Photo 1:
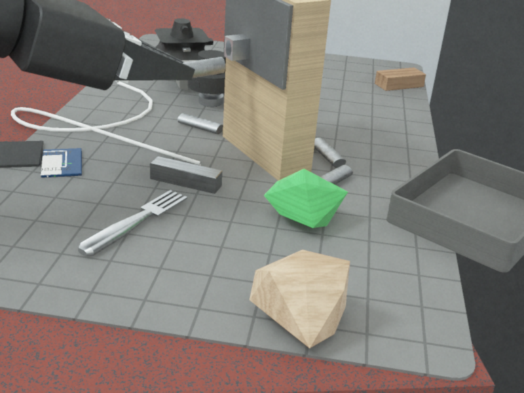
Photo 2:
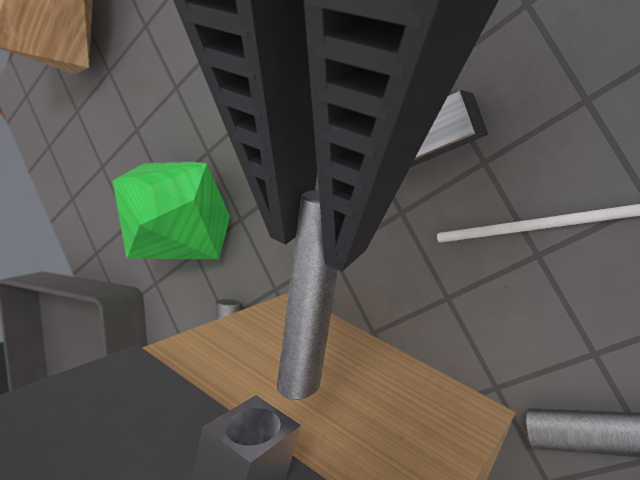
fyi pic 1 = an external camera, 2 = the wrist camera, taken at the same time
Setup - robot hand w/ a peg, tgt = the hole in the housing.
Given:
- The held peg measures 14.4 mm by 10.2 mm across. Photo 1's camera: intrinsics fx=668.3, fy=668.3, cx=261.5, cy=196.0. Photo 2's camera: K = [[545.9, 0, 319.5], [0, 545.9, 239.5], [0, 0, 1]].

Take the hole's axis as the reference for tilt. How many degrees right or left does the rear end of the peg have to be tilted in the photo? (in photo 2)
6° right.
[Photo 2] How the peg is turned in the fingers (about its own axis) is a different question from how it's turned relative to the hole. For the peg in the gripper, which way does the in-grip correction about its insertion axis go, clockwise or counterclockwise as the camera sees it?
clockwise
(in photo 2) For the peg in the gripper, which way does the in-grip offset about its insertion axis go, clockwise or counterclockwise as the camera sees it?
counterclockwise
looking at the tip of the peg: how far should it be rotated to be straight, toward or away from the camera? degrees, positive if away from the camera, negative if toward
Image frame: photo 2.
+2°
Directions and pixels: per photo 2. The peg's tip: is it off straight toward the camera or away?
Toward, by 2°.
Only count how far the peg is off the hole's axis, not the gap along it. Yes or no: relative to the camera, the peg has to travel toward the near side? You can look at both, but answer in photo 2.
Yes
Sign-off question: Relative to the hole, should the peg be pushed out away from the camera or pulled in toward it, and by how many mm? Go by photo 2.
In toward the camera, 12.6 mm
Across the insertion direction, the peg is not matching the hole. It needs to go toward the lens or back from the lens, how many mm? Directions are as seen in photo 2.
Toward the lens, 12.6 mm.
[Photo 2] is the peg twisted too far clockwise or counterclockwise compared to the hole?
counterclockwise
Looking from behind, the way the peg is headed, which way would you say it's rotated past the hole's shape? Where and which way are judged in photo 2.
Counterclockwise.
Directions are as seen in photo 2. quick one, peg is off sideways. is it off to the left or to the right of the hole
to the right
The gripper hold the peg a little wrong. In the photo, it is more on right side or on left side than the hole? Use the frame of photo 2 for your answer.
Right side
